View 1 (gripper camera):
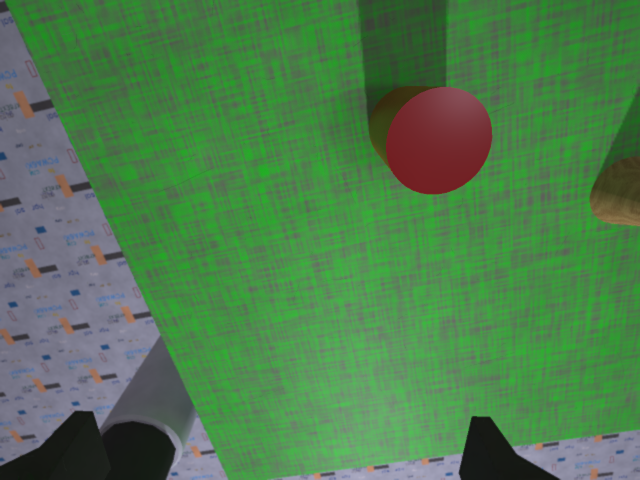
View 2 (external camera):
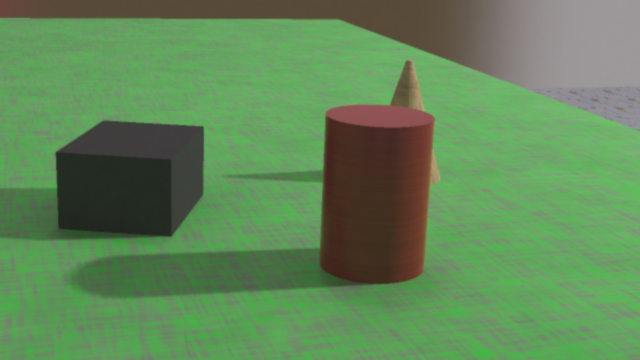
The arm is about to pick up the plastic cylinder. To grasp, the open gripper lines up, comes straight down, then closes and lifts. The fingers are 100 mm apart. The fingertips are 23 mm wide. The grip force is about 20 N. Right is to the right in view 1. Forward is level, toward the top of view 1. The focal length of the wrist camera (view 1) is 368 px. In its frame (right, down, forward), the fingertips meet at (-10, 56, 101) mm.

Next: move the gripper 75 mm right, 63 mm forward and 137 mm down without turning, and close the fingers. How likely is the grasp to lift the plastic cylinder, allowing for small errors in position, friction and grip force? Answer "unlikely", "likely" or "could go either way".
could go either way

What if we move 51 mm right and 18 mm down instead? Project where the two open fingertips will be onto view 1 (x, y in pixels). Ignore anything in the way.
(290, 392) and (604, 397)

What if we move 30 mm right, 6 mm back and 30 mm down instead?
(237, 377) and (516, 381)

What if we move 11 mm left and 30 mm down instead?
(118, 364) and (402, 367)

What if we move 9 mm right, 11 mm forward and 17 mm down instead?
(153, 364) and (478, 368)

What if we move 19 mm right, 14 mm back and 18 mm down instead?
(199, 422) and (496, 426)
